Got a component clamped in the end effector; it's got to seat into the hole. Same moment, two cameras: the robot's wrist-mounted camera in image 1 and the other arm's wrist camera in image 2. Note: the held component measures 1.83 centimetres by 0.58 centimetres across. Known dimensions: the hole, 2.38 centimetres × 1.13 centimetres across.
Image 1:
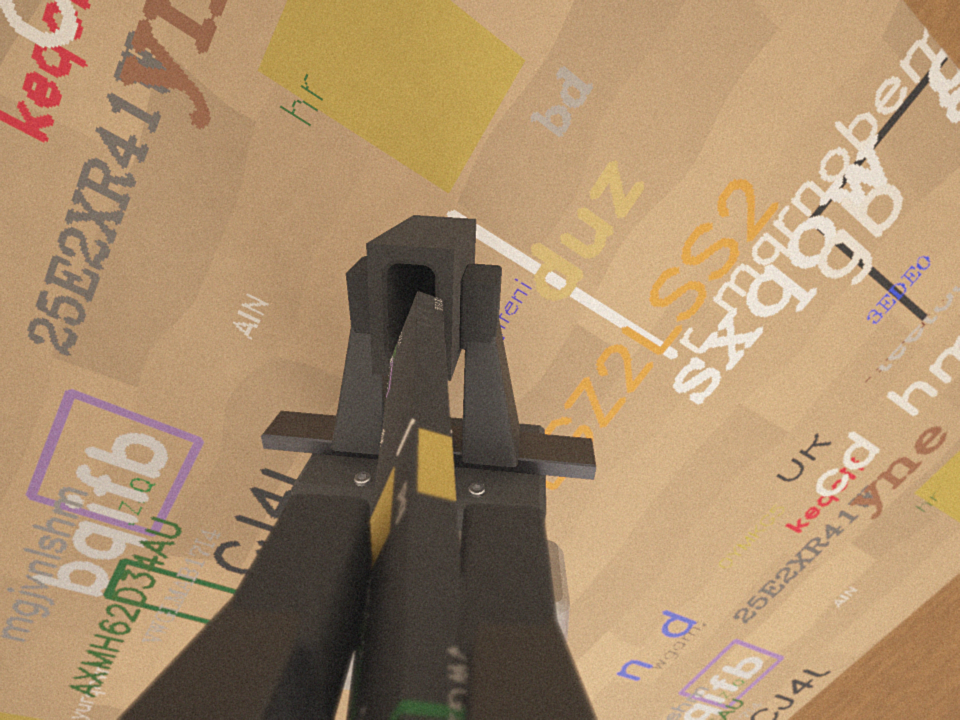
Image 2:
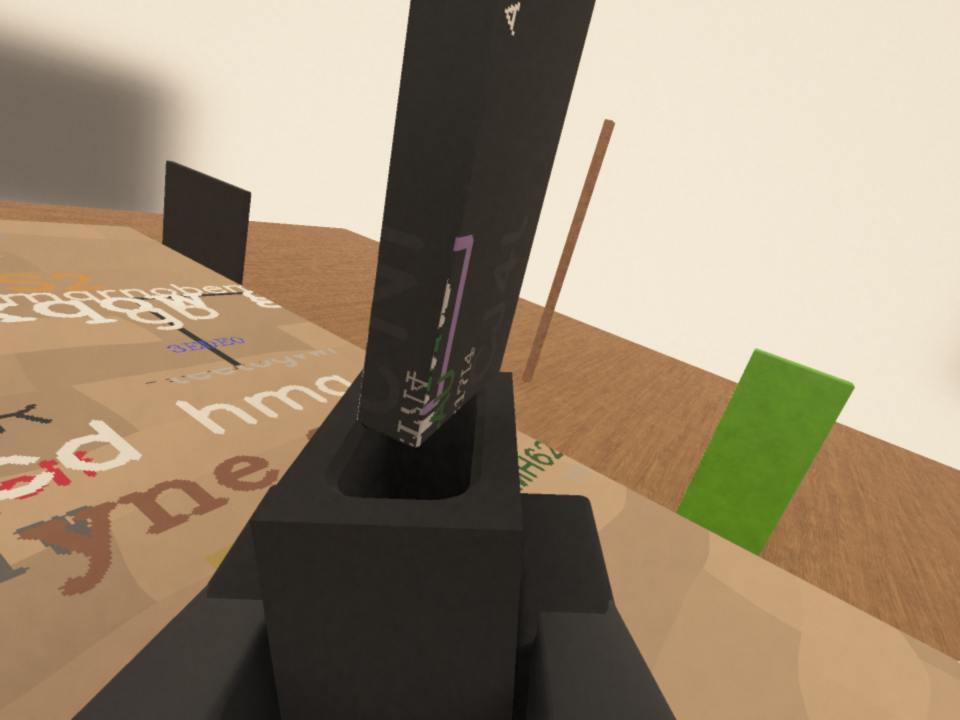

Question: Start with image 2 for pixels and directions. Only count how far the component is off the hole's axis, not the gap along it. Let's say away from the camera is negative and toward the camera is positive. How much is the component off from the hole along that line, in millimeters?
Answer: +2.1 mm
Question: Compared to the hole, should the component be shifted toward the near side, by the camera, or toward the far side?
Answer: Toward the far side, 2.1 mm.
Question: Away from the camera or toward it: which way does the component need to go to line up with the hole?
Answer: away
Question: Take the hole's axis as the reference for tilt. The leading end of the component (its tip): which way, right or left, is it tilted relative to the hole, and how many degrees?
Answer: Left, 10°
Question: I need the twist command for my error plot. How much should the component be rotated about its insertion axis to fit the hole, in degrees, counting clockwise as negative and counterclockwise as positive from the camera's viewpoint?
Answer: 21°
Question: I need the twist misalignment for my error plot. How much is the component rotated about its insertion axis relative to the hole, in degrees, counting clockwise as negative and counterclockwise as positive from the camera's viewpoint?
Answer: -21°
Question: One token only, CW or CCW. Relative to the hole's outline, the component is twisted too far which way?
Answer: CW
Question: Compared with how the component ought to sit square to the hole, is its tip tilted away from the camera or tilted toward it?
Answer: Away from the camera
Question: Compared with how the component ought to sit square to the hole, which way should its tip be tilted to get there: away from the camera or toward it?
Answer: Toward it
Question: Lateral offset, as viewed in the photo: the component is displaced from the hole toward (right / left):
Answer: Right
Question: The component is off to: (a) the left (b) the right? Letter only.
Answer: b
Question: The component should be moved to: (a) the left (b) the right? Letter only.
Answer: a
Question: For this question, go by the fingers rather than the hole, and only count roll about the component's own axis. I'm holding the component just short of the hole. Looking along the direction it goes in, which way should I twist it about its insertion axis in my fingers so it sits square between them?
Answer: Counterclockwise
